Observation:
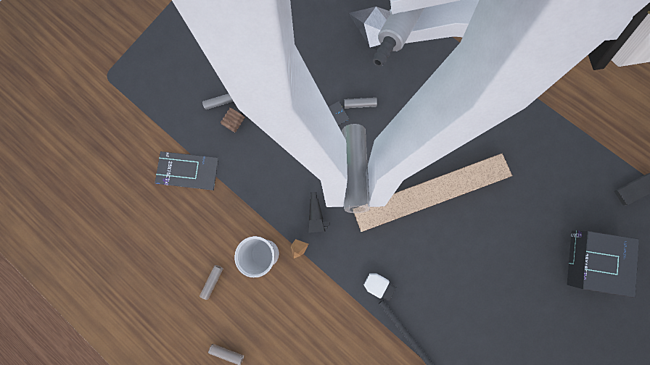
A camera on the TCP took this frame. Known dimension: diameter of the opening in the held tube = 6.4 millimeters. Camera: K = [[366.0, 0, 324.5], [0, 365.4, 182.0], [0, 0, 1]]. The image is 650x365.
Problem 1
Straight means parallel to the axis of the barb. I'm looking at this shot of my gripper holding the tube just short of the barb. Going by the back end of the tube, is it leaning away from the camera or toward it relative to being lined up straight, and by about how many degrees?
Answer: Toward the camera, 10°
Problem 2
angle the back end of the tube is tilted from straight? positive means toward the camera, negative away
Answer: +10°
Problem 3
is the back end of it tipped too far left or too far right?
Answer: right
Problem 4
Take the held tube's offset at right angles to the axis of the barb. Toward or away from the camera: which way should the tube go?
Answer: Toward the camera
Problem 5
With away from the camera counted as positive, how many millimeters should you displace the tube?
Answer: -6.4 mm
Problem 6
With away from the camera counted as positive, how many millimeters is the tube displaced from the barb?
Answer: 6.4 mm
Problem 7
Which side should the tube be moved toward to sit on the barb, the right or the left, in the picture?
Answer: left
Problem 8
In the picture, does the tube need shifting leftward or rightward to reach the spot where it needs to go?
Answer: It needs shifting leftward.
